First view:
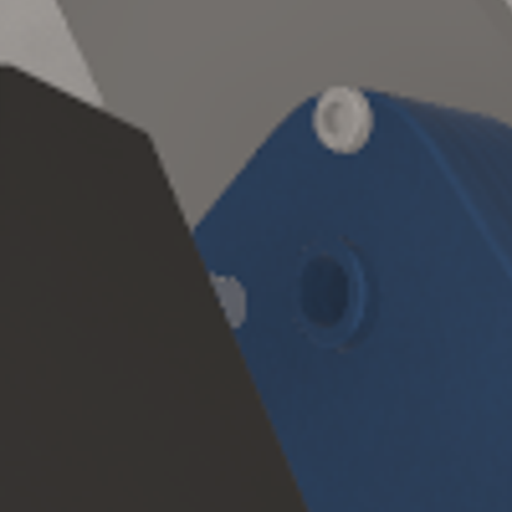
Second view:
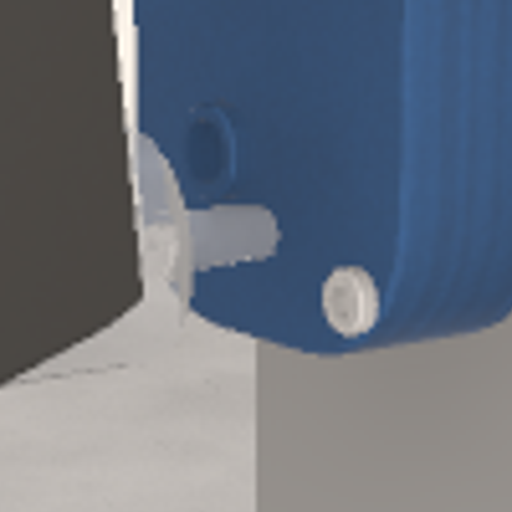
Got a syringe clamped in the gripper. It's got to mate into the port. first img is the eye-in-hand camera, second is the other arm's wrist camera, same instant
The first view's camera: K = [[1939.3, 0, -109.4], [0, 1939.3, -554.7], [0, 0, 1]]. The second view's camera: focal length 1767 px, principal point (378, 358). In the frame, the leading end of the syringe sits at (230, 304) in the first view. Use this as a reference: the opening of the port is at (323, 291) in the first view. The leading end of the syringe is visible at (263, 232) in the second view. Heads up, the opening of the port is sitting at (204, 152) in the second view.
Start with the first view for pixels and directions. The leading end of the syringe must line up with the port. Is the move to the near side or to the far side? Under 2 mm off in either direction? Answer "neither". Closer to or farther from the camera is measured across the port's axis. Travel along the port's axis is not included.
Near side
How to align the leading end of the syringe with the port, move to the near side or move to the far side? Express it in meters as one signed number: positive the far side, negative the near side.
-0.0101
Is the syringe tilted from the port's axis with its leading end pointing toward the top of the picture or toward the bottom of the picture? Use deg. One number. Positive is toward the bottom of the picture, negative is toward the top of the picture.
0
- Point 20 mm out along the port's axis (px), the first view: (129, 262)
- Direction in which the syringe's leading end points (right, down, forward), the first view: [0.82, 0.31, 0.47]
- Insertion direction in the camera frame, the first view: [0.82, 0.31, 0.47]
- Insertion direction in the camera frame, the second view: [0.78, -0.13, 0.62]
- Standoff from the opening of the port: 0.0003 m
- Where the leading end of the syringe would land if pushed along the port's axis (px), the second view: (267, 231)
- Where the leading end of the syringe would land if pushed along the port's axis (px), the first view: (233, 305)
